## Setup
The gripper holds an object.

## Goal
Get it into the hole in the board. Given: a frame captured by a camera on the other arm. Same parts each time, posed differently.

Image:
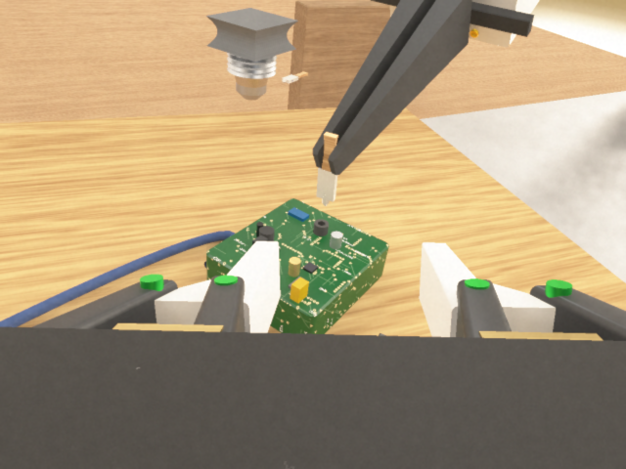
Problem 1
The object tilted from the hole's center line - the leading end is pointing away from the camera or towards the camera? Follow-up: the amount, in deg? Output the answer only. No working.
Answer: 5° away
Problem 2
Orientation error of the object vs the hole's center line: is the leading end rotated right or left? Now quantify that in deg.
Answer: 3° right
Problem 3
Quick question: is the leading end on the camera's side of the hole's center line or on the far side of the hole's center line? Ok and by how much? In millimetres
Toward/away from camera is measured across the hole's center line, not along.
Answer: 1.1 mm to the far side
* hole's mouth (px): (321, 223)
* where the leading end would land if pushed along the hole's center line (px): (322, 222)

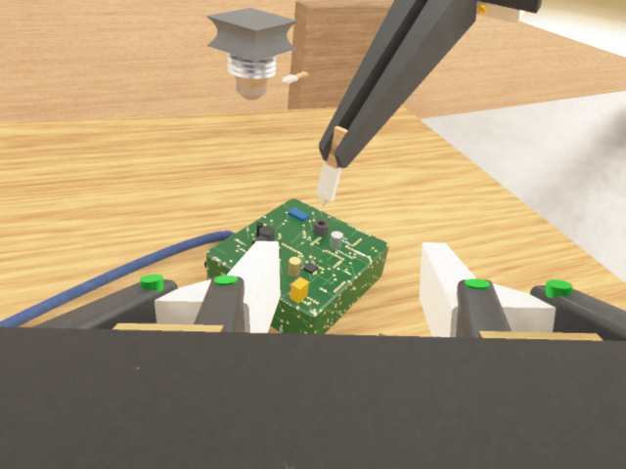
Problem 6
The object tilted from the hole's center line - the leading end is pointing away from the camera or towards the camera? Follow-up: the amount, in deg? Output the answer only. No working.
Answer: 7° towards
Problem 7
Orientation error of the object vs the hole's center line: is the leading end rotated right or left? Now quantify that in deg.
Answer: 5° left
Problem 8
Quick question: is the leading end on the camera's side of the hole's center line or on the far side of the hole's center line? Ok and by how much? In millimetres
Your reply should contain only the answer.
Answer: 1.0 mm to the camera's side
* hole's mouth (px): (321, 223)
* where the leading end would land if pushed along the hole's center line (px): (320, 224)

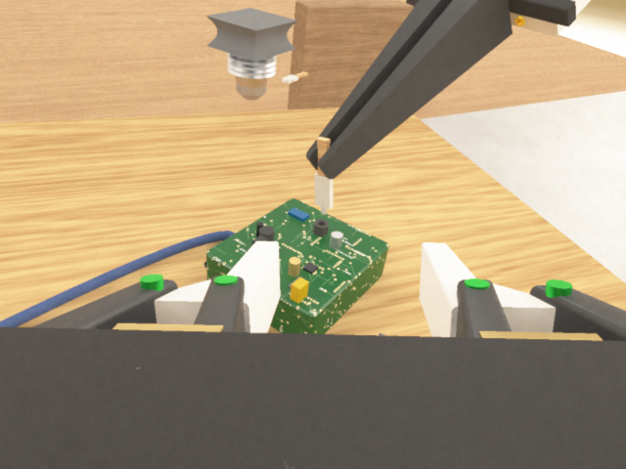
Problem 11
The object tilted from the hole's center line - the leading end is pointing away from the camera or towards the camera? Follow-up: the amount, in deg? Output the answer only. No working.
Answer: 5° towards
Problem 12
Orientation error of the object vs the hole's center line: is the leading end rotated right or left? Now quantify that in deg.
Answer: 7° right
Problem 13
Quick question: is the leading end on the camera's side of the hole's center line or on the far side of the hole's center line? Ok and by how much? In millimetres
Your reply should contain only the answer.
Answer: 1.1 mm to the far side
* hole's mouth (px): (321, 223)
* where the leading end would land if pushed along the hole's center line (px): (322, 222)

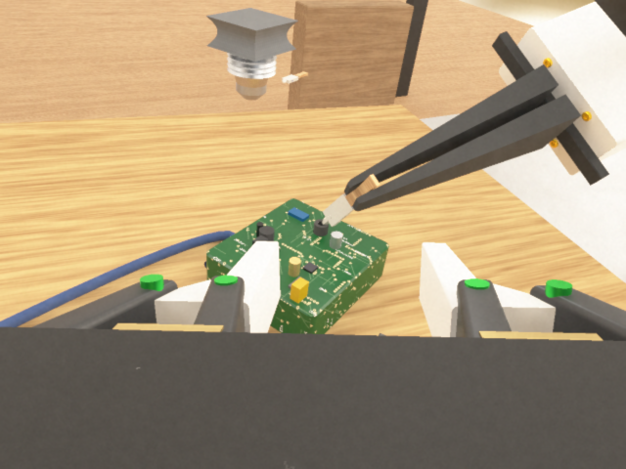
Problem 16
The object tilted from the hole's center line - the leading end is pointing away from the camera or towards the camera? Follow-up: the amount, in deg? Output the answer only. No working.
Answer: 13° away
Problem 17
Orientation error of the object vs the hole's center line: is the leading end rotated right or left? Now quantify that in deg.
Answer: 31° left
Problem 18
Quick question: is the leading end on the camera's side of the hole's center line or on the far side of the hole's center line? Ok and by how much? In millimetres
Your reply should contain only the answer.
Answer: 0.5 mm to the camera's side
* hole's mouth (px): (321, 223)
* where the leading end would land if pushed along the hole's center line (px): (323, 224)

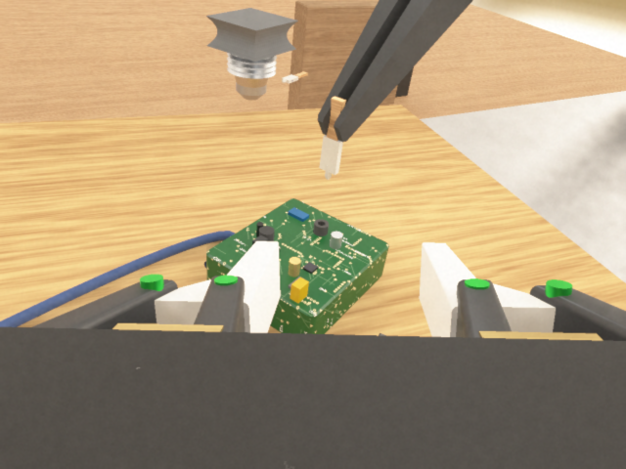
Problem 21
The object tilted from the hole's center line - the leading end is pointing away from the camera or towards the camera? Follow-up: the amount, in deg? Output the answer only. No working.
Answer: 0°
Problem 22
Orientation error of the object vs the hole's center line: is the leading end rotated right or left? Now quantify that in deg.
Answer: 0°
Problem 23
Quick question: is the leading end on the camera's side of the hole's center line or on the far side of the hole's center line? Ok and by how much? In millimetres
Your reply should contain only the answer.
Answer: 0.0 mm
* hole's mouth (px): (321, 223)
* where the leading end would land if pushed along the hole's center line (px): (321, 223)

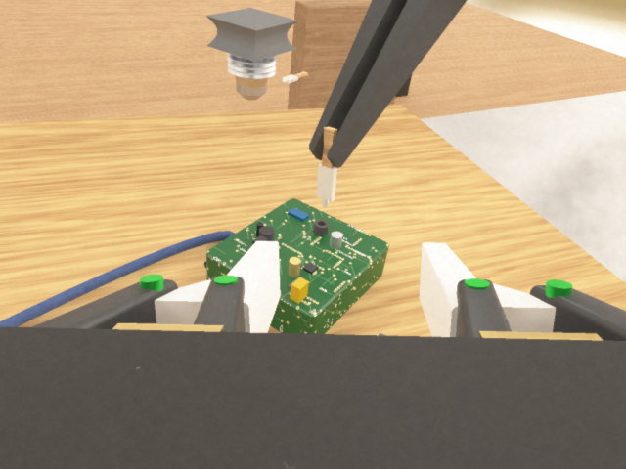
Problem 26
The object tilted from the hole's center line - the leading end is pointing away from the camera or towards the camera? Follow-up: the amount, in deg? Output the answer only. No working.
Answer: 8° towards
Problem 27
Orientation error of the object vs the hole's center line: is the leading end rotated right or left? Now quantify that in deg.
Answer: 3° right
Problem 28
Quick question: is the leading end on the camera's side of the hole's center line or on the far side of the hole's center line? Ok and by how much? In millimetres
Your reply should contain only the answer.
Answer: 0.9 mm to the camera's side
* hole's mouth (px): (321, 223)
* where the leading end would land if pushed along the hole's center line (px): (322, 224)

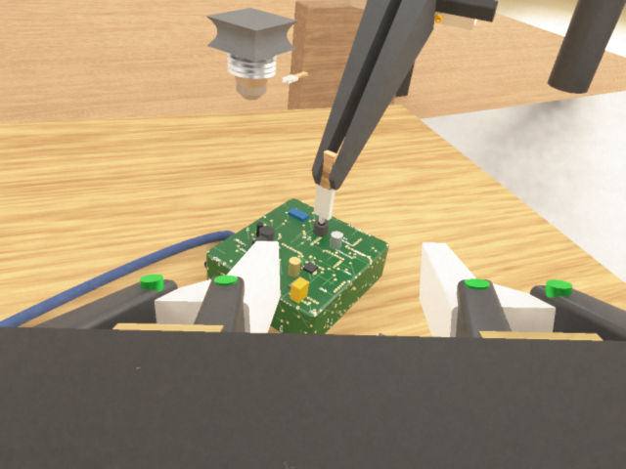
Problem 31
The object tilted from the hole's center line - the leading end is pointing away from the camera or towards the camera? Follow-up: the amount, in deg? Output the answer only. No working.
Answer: 0°
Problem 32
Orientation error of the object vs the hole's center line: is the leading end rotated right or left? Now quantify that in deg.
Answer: 0°
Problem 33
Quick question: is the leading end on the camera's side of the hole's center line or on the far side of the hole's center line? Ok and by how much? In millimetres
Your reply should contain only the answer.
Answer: 0.2 mm to the far side
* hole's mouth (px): (321, 223)
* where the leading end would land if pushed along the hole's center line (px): (321, 223)

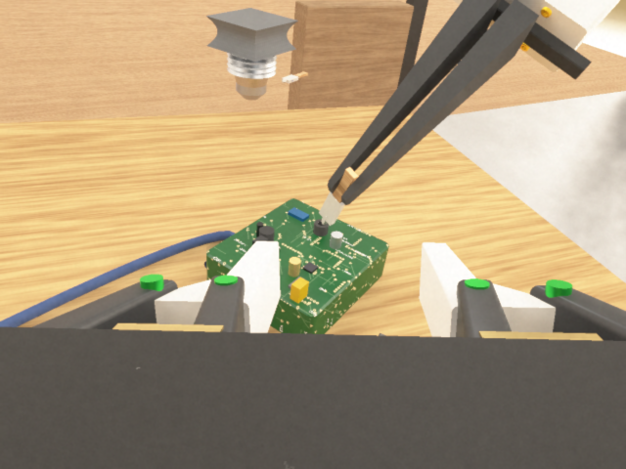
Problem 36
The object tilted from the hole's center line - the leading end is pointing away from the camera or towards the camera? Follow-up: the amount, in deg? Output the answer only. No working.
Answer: 17° away
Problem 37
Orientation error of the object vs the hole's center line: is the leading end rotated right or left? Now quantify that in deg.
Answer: 14° left
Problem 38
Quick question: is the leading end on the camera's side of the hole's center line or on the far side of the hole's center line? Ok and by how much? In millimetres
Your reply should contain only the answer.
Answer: 0.4 mm to the camera's side
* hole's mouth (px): (321, 223)
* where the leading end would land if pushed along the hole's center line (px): (323, 224)
